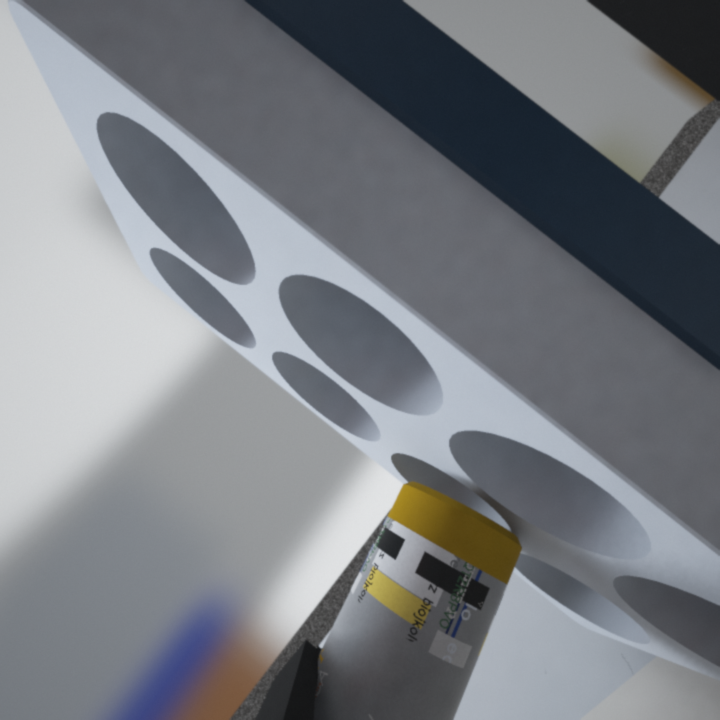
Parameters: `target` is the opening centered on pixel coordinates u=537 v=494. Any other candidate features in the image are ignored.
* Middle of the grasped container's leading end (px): (462, 509)
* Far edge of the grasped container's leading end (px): (461, 513)
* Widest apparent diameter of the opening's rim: 229 px
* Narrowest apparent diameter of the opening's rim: 69 px
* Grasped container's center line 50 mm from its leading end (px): (386, 678)
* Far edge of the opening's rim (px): (519, 516)
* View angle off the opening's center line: 71°
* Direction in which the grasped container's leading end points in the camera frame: [0.47, -0.84, 0.26]
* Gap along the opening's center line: 3.4 mm
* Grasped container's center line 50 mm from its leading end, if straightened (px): (366, 670)
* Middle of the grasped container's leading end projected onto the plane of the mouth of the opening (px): (468, 499)
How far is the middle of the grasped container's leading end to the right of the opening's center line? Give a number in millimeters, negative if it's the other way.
-13.8
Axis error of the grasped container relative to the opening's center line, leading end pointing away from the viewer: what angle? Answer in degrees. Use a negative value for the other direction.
-9
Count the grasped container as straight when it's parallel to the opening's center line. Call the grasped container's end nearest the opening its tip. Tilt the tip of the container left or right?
Right
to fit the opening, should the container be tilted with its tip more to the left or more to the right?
right
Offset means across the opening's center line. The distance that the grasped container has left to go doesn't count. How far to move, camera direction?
37.1 mm toward the camera.
